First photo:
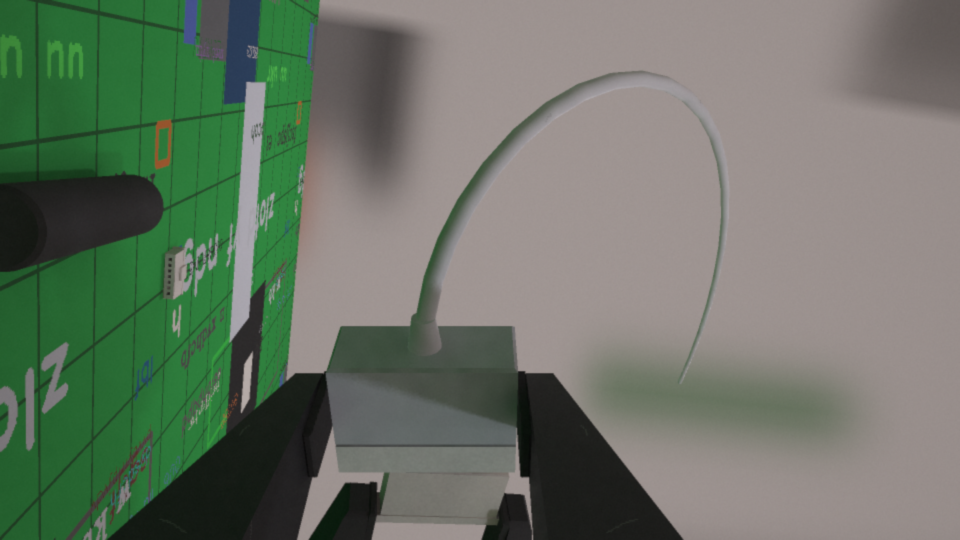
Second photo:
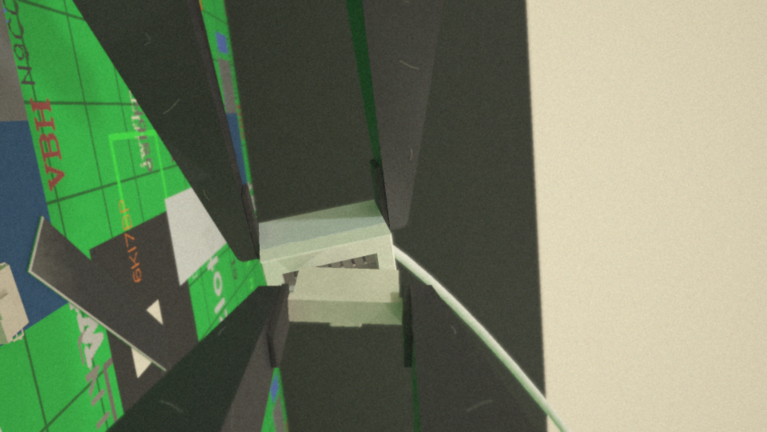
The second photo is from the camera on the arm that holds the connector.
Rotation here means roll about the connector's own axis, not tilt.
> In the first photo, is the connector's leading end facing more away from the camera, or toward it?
Toward

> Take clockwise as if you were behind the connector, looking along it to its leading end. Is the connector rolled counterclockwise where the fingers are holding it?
No
